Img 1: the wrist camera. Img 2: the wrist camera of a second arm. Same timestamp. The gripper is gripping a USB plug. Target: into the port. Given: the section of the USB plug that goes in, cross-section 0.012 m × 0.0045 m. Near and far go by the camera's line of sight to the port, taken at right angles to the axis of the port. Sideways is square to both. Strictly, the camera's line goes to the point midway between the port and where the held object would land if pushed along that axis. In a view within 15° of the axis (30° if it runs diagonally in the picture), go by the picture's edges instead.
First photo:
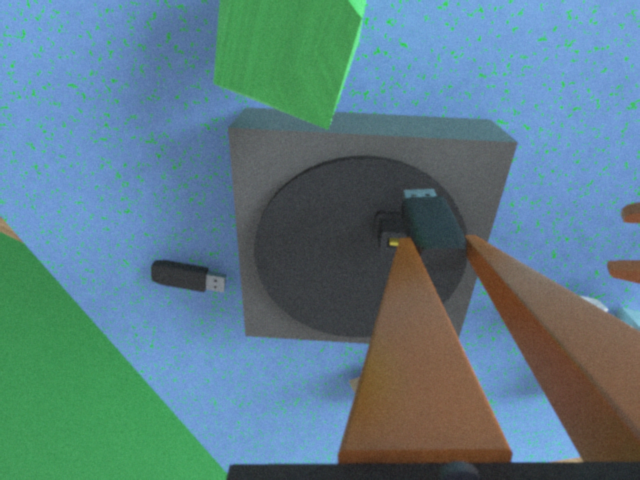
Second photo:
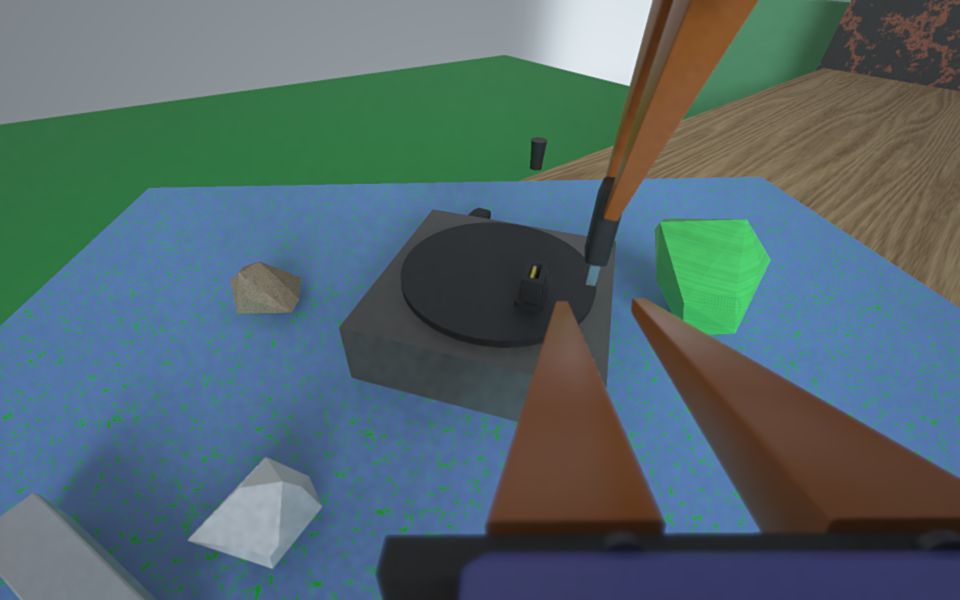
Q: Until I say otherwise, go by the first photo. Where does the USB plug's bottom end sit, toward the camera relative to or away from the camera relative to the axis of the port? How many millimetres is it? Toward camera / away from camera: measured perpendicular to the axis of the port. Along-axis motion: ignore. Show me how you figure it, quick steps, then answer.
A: The first photo: tip at [418, 194], port at [401, 243]
The second photo: tip at [589, 277], port at [535, 270]
Let g be the gap along the axis, d the offset away from the first photo's camera, and s the offset to the right in the first photo
s ≈ 12.2 mm
In the first photo it looks -17.7 mm out along the axis: 0.54 g + 0.84 d - 0.05 s = -17.7
In the second photo it looks 0.3 mm out along the axis: 0.82 g - 0.17 d - 0.55 s = 0.3
Solving: g = 3.8 mm, d = -22.8 mm
Answer: toward, 22.8 mm
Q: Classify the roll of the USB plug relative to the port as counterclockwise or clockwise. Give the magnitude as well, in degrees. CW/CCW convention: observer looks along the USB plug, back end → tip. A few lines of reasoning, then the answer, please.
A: Across its tip, its midline runs from [402, 195] to [433, 193]
Matched to the port, that would run from [403, 193] to [433, 195]
So it's rolled about 6° counterclockwise
Answer: counterclockwise, 6 deg
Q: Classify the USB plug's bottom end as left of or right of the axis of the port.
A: right
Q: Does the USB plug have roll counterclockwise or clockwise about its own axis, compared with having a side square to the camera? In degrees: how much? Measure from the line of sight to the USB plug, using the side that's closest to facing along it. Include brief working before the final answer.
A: Across its tip, its midline runs from [402, 195] to [433, 193]
Square to the camera, that would run from [403, 199] to [432, 188]
So it's rolled about 21° clockwise
Answer: clockwise, 21 deg
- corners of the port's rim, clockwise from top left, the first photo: [387, 237], [416, 239], [414, 249], [386, 247]
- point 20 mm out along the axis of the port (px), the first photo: [407, 270]
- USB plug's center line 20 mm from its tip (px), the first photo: [427, 218]
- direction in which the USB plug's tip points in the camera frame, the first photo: [0.05, -0.52, 0.85]
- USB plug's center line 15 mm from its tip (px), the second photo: [596, 250]
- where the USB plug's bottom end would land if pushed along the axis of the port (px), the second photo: [588, 284]
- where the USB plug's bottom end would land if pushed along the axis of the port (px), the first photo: [416, 190]
